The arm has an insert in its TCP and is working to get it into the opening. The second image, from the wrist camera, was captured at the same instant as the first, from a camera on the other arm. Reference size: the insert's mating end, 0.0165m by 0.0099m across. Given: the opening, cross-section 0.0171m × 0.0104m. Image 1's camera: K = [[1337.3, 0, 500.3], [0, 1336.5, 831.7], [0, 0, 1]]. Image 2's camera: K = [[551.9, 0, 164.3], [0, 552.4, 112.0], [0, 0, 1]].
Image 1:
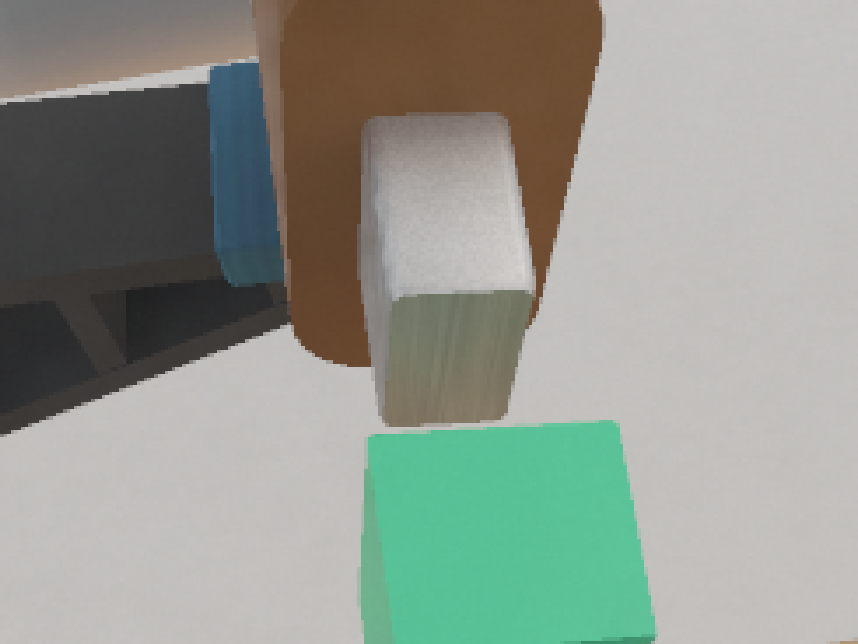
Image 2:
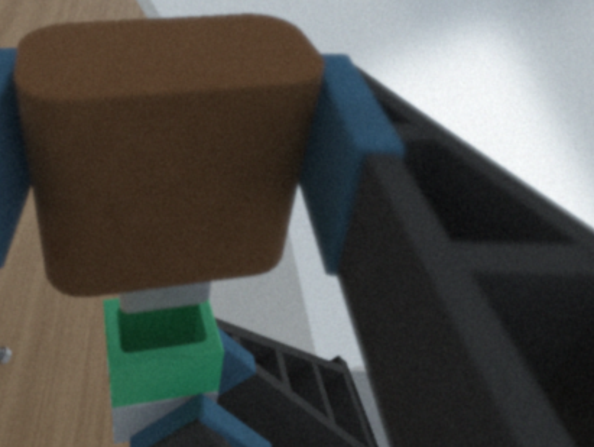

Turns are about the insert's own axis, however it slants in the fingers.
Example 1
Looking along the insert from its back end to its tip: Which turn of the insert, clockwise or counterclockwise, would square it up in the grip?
clockwise
